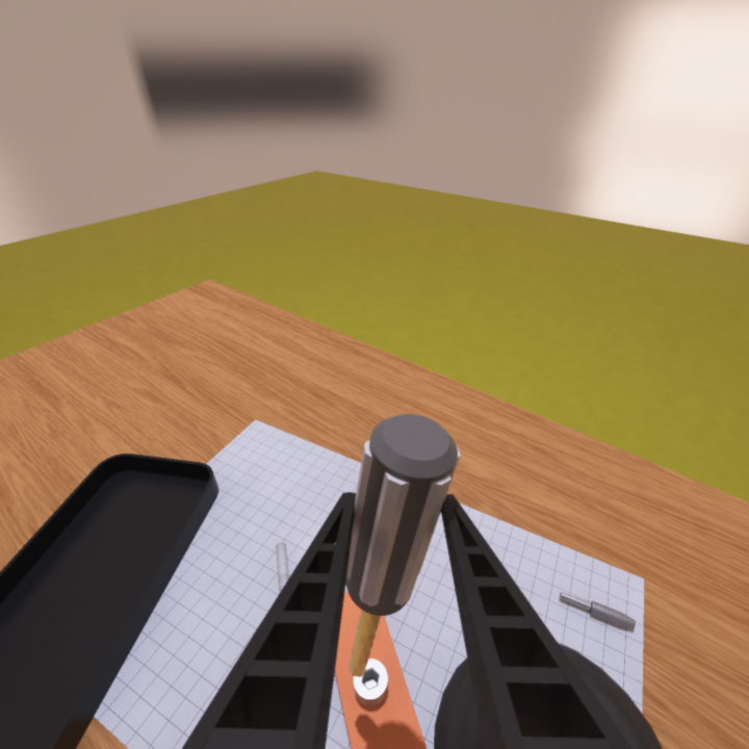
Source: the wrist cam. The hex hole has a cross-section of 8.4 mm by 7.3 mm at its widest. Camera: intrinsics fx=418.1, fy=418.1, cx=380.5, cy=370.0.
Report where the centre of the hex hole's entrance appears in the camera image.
(370, 678)
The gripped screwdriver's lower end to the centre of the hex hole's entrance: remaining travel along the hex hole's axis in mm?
32 mm
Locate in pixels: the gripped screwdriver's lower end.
(357, 668)
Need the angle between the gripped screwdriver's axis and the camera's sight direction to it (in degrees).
22 degrees
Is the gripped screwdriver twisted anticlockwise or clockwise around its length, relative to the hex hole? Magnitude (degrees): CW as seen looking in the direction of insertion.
Clockwise, 20 degrees
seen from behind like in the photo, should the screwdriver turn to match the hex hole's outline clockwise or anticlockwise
anticlockwise
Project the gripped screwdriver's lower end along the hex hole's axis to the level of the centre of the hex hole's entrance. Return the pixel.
(359, 693)
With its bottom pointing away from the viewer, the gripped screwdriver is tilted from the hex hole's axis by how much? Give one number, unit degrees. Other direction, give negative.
-2
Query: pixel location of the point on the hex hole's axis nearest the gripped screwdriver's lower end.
(369, 652)
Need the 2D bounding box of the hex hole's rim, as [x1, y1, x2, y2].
[362, 669, 378, 687]
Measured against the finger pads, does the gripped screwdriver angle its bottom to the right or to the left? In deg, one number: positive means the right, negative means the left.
-8
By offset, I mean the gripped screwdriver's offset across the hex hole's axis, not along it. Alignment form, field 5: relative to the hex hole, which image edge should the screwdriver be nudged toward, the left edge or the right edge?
Right edge
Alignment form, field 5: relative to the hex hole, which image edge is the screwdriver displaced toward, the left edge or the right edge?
Left edge
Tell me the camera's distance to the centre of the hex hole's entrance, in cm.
26.3 cm
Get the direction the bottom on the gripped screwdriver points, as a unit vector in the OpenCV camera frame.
[-0.14, 0.83, 0.54]
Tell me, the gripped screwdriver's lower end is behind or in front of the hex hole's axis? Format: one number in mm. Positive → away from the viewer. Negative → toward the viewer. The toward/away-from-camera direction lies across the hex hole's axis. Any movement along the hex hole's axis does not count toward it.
-6
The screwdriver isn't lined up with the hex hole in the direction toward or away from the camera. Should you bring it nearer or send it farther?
Farther
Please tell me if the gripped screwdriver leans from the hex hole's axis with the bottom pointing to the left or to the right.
Left
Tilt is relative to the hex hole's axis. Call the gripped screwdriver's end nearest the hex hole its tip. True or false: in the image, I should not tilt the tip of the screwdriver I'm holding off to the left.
True
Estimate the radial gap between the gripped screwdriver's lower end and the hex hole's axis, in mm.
8 mm
